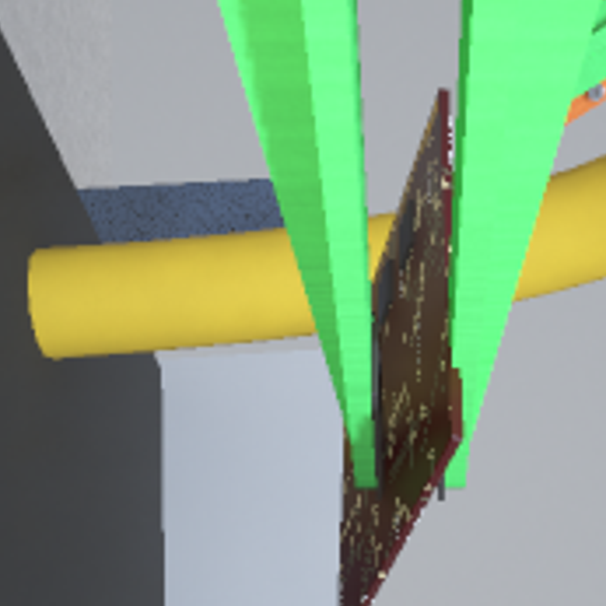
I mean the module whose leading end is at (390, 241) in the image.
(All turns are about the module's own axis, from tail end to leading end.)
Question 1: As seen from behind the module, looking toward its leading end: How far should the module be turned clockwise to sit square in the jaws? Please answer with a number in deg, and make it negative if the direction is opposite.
-15
